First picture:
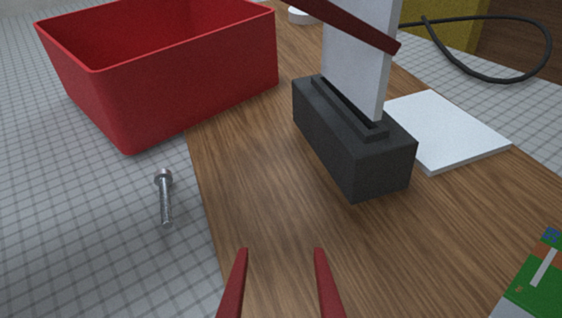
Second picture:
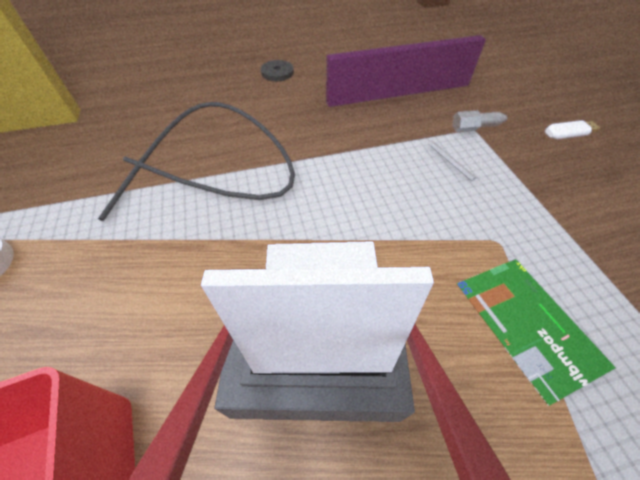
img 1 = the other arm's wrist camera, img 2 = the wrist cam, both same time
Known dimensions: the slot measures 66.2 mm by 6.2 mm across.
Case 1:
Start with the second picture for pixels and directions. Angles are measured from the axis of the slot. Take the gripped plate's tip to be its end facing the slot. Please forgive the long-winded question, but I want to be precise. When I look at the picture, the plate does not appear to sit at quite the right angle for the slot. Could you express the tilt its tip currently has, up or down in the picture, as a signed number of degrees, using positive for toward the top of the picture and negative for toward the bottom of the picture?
-3°
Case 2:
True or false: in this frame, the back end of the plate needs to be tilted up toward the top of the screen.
False
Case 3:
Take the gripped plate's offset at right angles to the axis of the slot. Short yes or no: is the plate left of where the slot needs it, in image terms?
No
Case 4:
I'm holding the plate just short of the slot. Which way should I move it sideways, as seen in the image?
Left.
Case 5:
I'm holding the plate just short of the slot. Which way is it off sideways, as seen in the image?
Right.
